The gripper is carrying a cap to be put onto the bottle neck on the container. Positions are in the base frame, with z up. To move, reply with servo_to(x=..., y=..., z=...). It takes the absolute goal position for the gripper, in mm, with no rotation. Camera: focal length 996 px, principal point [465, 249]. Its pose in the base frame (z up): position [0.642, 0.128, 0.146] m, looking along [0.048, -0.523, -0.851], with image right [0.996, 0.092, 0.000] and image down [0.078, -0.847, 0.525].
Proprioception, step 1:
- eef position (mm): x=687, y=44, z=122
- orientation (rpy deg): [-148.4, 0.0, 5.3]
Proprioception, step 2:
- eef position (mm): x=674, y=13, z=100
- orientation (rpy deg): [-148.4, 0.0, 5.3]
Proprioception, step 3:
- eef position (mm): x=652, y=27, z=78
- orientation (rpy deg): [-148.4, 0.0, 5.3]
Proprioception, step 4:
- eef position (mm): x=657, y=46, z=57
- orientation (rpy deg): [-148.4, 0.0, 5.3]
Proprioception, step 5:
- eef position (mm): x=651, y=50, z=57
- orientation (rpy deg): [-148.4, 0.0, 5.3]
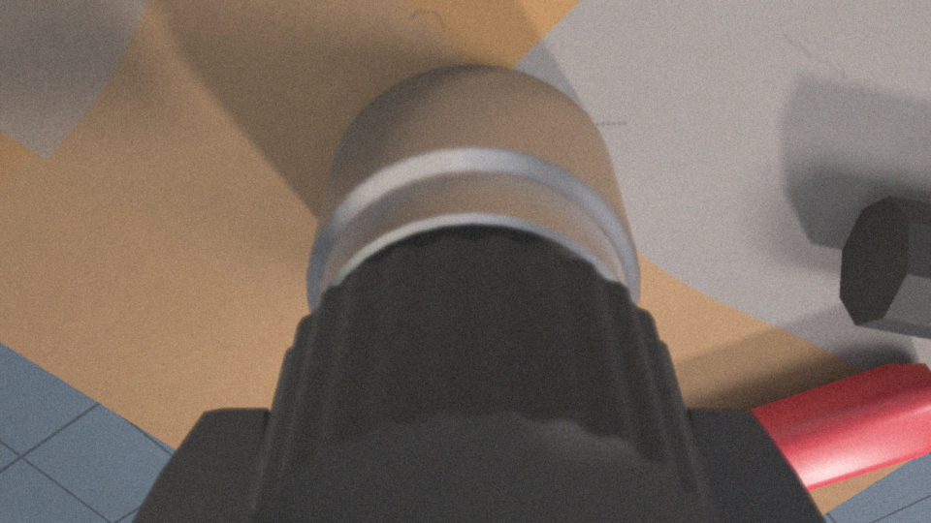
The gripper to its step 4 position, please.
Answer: servo_to(x=657, y=46, z=57)
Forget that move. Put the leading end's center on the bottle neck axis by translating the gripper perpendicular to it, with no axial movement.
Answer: servo_to(x=651, y=50, z=57)
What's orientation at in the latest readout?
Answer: [-148.4, 0.0, 5.3]
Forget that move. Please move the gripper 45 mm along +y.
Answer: servo_to(x=651, y=95, z=57)
